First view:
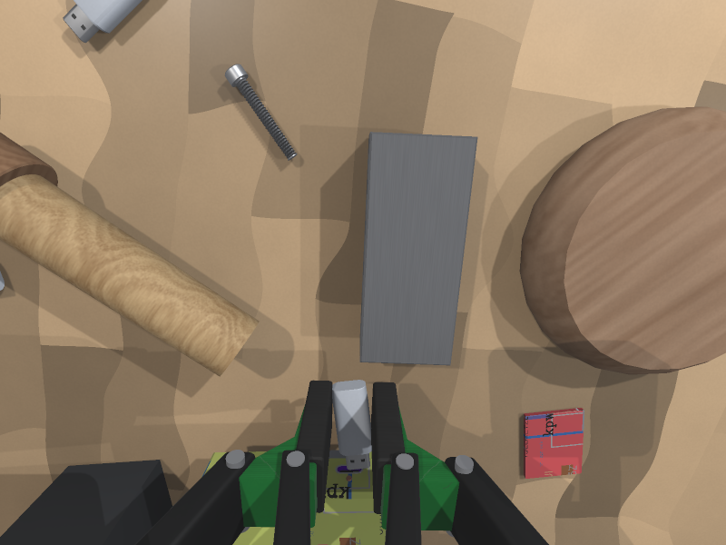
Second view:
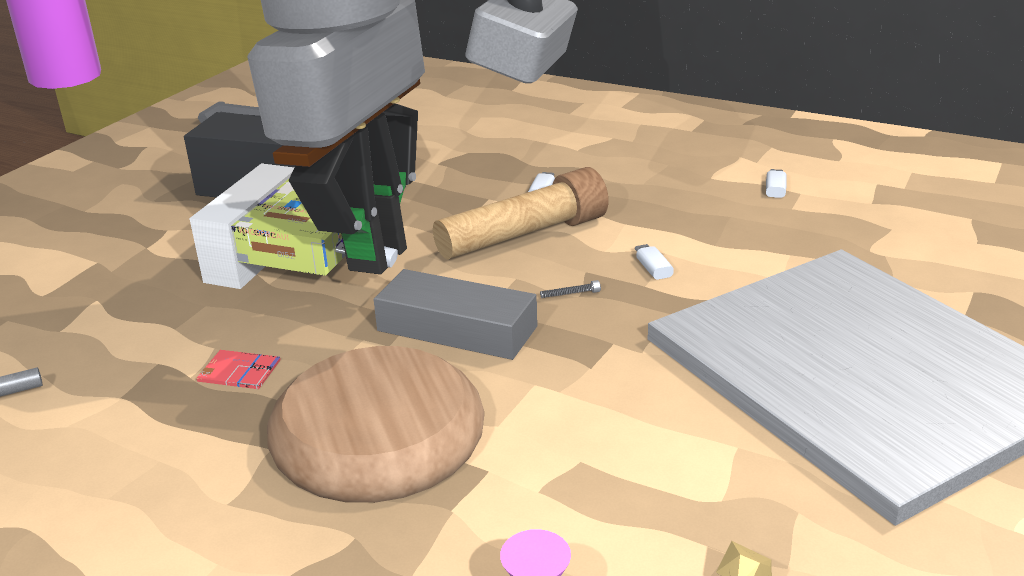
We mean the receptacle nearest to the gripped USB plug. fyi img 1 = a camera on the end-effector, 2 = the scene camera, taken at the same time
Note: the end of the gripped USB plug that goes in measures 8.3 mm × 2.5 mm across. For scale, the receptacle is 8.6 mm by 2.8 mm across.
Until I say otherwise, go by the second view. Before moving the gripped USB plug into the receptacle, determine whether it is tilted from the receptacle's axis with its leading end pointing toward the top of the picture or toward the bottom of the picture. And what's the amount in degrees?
3.1° up

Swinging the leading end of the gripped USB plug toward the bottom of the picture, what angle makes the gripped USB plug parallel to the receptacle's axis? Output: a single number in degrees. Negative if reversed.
+3.1

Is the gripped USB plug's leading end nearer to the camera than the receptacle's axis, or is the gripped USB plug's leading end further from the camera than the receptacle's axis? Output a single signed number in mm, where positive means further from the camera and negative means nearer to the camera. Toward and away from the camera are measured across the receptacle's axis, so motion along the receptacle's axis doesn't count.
-2.7

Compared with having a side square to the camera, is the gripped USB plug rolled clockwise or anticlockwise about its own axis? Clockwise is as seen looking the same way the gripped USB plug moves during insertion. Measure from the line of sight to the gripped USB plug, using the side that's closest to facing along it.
anticlockwise

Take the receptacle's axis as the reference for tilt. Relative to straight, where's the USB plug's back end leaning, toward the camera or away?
It's leaning away from the camera.

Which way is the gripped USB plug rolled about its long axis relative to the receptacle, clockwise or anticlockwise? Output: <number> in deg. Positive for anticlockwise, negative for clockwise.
0.0

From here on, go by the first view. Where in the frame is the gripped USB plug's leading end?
(358, 467)

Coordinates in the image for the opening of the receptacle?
(349, 469)

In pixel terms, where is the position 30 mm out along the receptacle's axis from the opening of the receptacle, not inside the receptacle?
(346, 394)

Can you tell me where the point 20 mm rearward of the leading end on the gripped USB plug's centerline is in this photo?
(352, 414)

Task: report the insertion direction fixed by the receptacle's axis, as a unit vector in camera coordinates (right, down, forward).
[0.02, 0.96, 0.28]

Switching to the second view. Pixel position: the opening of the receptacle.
(340, 243)

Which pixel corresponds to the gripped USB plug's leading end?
(338, 246)

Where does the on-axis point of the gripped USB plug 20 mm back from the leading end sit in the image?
(374, 254)

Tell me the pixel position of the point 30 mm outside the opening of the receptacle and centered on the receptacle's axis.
(392, 251)

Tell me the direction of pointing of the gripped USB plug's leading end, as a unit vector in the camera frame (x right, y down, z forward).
[-0.97, -0.20, 0.16]

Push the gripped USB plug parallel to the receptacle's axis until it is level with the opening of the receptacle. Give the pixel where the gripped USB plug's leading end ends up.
(337, 246)

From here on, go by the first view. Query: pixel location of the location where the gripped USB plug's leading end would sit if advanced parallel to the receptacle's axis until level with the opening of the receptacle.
(358, 468)

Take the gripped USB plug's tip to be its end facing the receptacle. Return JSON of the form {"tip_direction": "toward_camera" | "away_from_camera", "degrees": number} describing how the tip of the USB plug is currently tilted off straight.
{"tip_direction": "toward_camera", "degrees": 7.2}

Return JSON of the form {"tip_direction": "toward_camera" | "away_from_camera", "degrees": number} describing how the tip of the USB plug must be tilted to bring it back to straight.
{"tip_direction": "away_from_camera", "degrees": 7.2}
